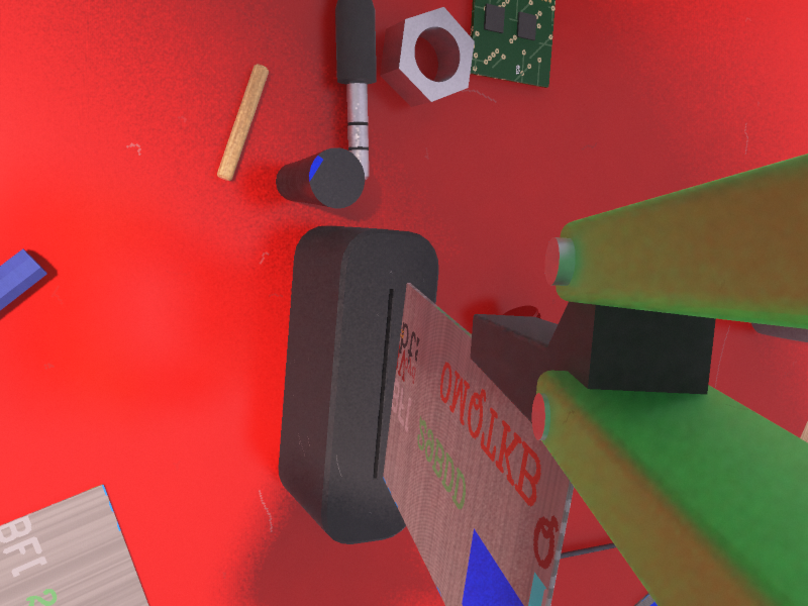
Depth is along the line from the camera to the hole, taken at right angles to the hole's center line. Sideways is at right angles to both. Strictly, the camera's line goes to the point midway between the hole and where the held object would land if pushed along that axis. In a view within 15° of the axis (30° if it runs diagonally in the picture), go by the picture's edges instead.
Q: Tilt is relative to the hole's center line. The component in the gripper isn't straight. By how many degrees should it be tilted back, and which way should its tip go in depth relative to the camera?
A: 7°, tip toward the camera
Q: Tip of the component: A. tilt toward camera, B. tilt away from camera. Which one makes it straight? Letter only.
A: A
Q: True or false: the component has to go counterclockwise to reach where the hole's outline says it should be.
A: False.
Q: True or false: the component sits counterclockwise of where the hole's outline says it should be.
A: True.
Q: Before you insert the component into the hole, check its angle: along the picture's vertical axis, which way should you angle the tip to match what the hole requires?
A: Down
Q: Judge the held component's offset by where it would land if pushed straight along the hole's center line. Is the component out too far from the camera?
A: No
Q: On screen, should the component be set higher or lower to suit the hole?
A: lower
